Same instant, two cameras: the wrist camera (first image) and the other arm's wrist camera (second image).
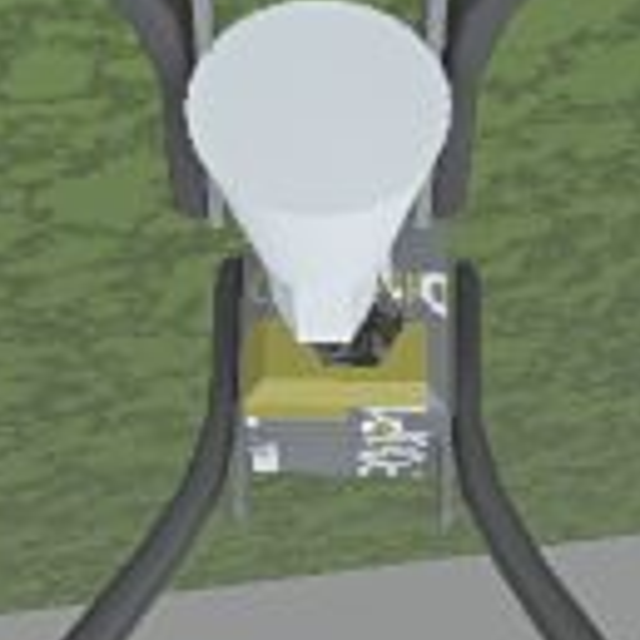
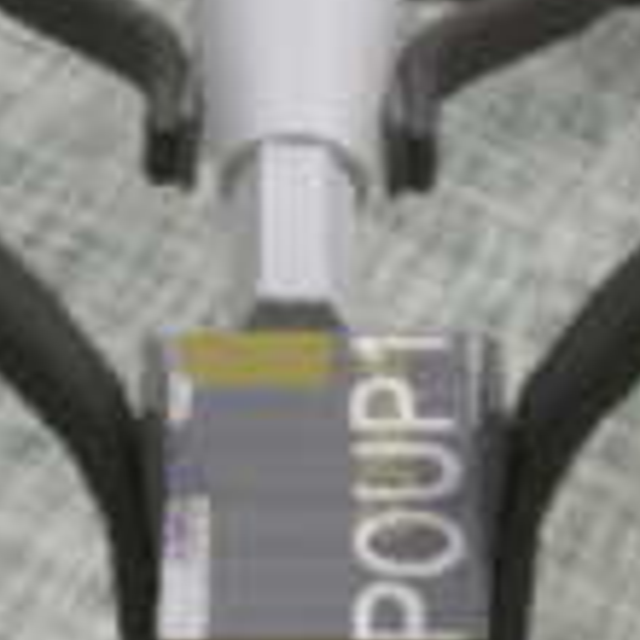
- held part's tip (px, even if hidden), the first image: (323, 300)
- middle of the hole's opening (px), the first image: (351, 320)
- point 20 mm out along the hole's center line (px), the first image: (354, 252)
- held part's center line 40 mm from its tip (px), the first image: (319, 139)
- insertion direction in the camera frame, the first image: [0.00, 0.35, 0.94]
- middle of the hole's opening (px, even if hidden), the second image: (329, 398)
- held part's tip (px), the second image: (292, 340)
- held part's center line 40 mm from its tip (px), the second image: (293, 35)
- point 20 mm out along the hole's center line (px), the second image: (329, 228)
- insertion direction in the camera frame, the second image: [0.01, 0.77, -0.64]
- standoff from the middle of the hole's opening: 6.4 mm
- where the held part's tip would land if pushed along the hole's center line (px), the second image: (292, 397)
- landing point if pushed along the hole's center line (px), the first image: (324, 320)
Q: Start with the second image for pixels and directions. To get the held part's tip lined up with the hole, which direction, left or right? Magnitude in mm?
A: right, 2.8 mm
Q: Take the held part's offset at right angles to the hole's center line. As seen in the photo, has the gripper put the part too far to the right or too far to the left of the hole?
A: It has put it too far to the left.
